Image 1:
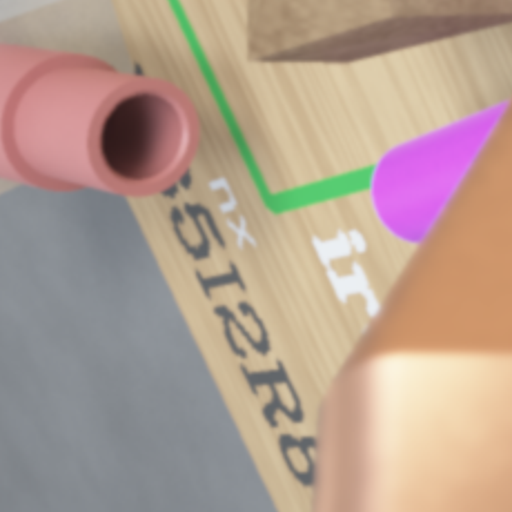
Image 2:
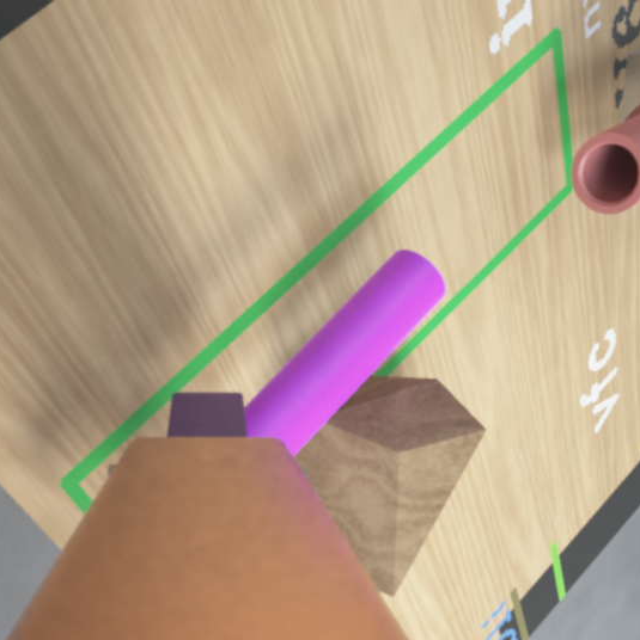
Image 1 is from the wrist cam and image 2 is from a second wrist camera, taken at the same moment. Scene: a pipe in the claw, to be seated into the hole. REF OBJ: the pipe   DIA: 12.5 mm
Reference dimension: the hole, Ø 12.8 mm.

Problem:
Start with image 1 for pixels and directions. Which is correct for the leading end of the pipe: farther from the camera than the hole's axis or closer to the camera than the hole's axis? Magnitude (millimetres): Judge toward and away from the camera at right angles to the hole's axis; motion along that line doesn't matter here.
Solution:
0 mm
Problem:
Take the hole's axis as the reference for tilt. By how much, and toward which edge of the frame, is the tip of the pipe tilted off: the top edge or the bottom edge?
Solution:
16.6° toward the bottom edge
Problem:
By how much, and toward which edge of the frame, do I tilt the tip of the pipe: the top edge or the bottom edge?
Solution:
16.6° toward the top edge
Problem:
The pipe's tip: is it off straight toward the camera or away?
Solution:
Away, by 11.3°.
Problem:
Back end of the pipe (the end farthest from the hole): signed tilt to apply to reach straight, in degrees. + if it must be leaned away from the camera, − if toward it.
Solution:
11.3°
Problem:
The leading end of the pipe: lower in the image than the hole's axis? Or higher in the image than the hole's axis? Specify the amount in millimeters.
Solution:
0 mm
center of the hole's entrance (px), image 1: x=145, y=137
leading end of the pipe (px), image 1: x=417, y=192
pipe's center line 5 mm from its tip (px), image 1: x=439, y=184
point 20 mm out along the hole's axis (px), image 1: x=221, y=152
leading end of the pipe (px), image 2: x=418, y=275
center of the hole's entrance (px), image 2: x=608, y=174
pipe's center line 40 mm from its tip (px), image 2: x=276, y=423
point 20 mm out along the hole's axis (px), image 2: x=553, y=203
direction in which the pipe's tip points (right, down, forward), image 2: [0.68, -0.71, 0.18]
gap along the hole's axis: 62 mm
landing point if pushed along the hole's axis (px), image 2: x=608, y=174
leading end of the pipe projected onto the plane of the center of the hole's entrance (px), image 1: x=144, y=137
